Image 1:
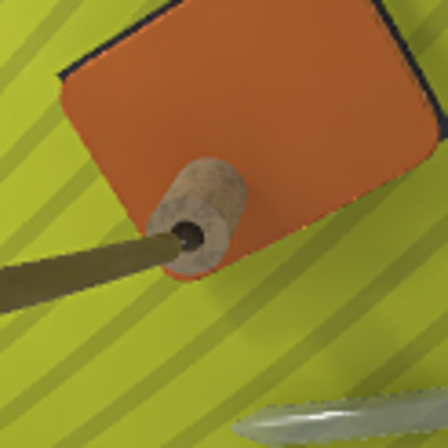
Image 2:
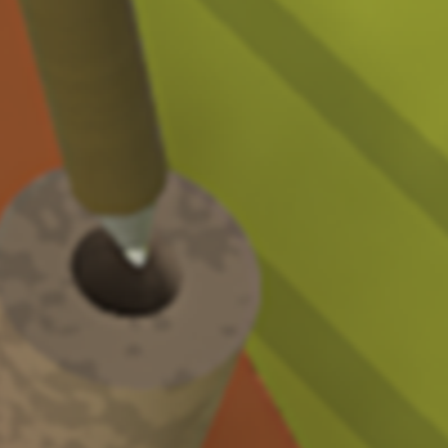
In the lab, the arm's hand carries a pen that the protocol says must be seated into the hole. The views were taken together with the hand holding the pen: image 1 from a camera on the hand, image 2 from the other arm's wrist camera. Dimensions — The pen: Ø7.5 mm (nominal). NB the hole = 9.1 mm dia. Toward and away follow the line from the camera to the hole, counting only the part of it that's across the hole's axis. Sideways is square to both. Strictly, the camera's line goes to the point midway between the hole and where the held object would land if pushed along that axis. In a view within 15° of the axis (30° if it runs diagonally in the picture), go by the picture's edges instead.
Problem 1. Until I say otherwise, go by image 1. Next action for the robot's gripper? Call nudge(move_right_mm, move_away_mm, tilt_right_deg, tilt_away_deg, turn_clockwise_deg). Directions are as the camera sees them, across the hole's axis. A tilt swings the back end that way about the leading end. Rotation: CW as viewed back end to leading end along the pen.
nudge(0.3, -0.8, 13, 14, 0)
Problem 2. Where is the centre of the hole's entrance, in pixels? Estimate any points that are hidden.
(186, 236)
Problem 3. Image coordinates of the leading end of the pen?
(182, 242)
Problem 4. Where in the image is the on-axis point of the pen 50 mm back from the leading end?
(108, 263)
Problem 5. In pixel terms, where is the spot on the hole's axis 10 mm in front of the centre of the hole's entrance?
(178, 252)
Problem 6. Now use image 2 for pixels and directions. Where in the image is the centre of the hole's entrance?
(126, 270)
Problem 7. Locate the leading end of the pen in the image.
(139, 259)
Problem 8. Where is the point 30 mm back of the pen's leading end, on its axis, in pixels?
(85, 38)
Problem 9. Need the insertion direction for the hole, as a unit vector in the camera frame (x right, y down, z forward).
[-0.23, 0.63, 0.74]
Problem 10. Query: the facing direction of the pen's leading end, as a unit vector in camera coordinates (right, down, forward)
[0.08, 0.58, 0.81]
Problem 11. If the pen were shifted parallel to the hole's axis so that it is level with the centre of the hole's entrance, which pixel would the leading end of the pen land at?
(132, 278)
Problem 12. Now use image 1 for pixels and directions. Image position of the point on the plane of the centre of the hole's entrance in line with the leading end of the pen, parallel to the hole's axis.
(184, 238)
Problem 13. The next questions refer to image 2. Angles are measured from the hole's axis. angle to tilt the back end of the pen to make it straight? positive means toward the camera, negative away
-9°
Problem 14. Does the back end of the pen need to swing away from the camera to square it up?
Yes
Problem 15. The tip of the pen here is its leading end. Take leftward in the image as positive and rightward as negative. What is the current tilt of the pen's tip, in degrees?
-16°
